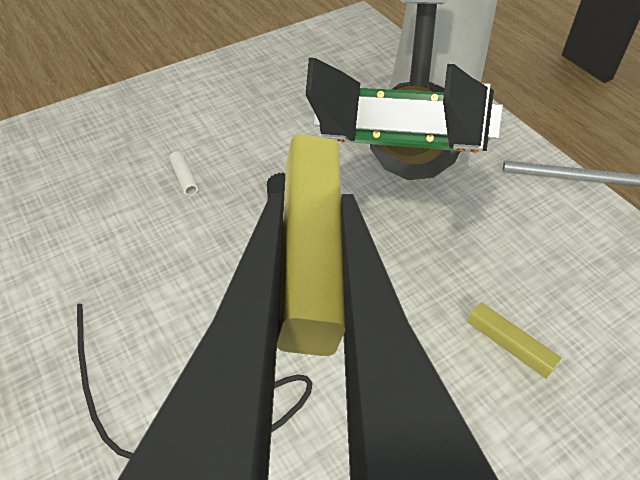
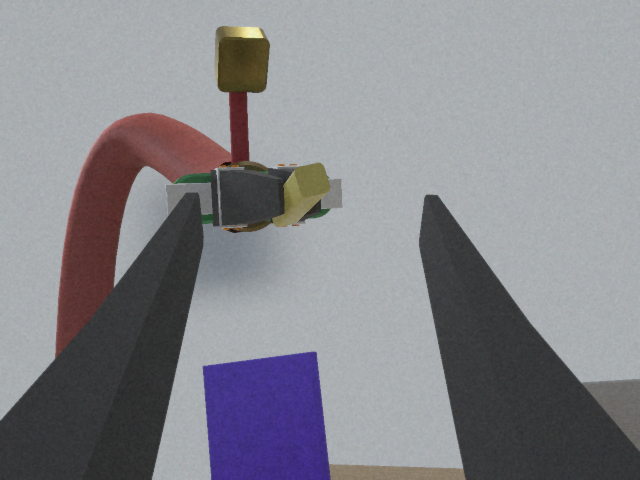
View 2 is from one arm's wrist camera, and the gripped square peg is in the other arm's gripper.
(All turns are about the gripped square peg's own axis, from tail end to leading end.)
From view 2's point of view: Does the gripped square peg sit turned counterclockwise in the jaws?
yes

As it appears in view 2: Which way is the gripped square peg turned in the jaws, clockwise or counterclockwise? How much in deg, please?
10.9 degrees counterclockwise

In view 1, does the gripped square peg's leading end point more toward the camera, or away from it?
away
